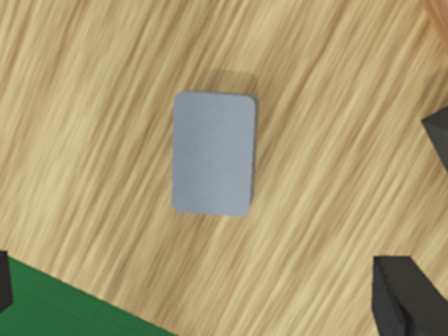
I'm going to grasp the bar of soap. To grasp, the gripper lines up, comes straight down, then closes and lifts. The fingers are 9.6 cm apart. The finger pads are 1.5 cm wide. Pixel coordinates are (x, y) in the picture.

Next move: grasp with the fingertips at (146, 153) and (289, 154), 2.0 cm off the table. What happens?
It's held firmly, and lifts cleanly.
